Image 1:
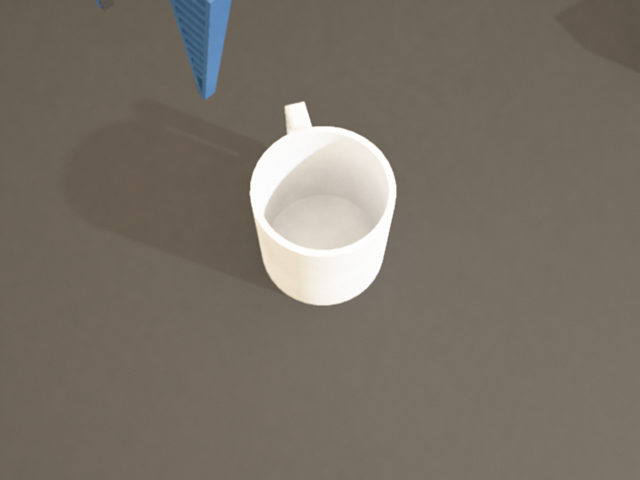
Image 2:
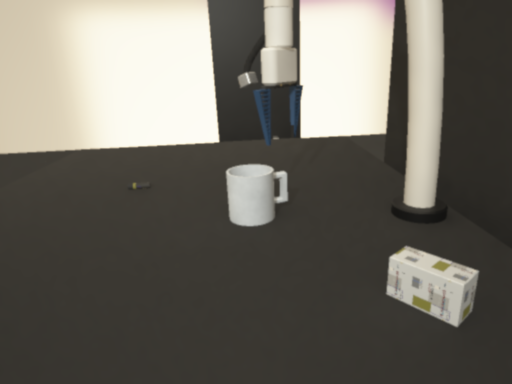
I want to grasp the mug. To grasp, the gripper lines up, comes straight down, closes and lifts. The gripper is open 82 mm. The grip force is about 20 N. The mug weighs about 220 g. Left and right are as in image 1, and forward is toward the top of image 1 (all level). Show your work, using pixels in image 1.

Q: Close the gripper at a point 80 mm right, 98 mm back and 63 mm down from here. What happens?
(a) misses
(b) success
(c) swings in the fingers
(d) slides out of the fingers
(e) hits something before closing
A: Open fingertips: (248, 205) and (345, 294)
Their height above the table: 53 mm
Way in: clear.
The fingers overlap it by 34 mm from their tips.
They meet a corner or a slope.
That's too steep for friction to hold.
Answer: d
